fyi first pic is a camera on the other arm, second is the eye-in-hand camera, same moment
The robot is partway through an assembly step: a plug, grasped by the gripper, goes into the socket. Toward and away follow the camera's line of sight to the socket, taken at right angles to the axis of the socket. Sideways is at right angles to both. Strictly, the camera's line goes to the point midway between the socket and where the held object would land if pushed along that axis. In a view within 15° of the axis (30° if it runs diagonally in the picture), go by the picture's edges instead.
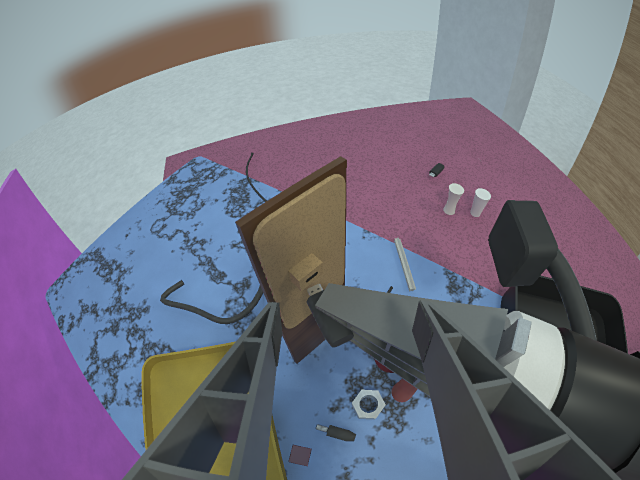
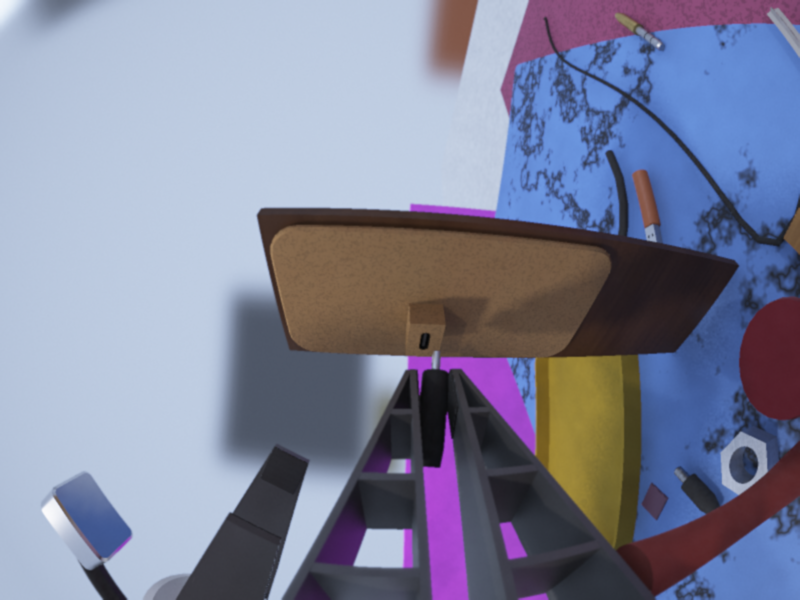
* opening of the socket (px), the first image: (311, 277)
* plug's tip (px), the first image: (313, 287)
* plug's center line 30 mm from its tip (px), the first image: (336, 330)
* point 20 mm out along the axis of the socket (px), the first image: (337, 300)
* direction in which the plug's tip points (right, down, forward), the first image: [-0.40, -0.64, 0.66]
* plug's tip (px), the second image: (436, 354)
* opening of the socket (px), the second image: (424, 341)
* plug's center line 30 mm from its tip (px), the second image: (429, 445)
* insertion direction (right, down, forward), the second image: [0.00, -0.70, 0.72]
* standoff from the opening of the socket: 3 mm
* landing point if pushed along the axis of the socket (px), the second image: (435, 346)
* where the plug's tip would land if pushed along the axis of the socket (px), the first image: (309, 283)
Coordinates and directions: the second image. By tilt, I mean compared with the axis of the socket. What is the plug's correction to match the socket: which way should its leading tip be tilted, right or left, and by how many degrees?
Left, 8 degrees
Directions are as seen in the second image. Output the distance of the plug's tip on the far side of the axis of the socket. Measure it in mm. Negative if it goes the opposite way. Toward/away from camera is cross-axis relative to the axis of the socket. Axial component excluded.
3
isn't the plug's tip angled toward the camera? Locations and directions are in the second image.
yes
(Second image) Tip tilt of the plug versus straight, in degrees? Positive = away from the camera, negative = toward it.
-17°
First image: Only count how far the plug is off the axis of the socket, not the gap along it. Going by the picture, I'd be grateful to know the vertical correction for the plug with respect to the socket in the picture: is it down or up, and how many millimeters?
Up, 4 mm
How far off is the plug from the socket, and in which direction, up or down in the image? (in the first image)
4 mm down
